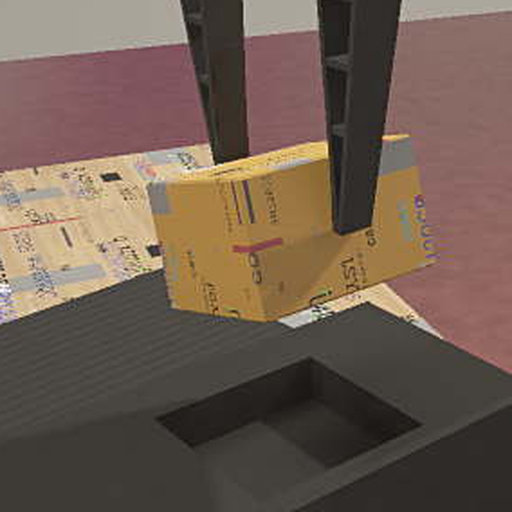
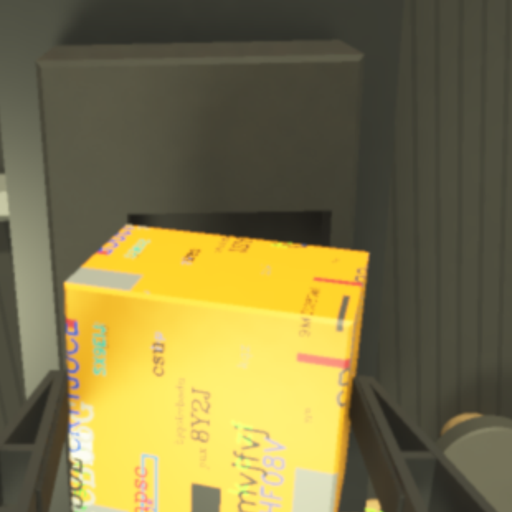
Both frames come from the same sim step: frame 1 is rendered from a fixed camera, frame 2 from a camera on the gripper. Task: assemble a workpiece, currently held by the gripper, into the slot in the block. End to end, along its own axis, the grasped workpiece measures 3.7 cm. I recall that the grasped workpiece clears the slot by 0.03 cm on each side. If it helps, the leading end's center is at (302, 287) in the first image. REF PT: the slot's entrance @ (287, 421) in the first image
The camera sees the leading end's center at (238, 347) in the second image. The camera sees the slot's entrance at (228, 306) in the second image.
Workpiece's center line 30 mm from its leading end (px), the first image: (280, 182)
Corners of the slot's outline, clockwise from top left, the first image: (153, 418), (310, 356), (423, 424), (259, 503)
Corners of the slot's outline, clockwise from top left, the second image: (126, 214), (331, 210), (322, 391), (134, 394)
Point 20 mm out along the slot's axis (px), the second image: (233, 337)
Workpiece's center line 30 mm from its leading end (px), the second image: (206, 412)
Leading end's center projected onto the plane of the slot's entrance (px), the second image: (228, 283)
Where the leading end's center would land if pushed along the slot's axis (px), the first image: (307, 413)

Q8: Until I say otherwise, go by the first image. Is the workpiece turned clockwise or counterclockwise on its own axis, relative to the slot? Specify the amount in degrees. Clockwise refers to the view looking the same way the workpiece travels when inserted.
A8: Clockwise, 2.2°

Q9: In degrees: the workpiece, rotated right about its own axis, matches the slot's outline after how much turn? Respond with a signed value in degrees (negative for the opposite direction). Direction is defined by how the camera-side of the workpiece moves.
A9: 2.2

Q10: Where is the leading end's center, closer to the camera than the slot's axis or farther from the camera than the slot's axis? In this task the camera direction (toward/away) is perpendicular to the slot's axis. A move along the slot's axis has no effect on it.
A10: Farther

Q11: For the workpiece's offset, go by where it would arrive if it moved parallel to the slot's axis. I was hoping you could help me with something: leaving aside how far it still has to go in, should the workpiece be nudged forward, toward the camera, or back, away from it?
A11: forward

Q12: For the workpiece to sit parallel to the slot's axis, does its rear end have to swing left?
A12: No

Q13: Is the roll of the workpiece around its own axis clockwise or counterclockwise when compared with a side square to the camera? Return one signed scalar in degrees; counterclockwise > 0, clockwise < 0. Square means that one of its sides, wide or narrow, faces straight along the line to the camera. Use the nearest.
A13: 29.2

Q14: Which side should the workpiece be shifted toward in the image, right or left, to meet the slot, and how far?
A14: Left, 5.5 mm

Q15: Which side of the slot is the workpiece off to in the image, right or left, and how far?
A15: Right, 5.5 mm

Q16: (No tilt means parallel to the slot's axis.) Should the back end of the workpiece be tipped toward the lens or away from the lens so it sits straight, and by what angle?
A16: Toward the lens, 13.4°

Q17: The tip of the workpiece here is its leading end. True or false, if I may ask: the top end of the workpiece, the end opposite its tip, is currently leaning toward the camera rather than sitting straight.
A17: False

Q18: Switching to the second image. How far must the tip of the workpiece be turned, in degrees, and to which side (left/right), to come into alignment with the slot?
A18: 16.0 degrees, left

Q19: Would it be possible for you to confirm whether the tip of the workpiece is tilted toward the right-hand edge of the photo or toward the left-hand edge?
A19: It is tilted toward the right-hand edge.
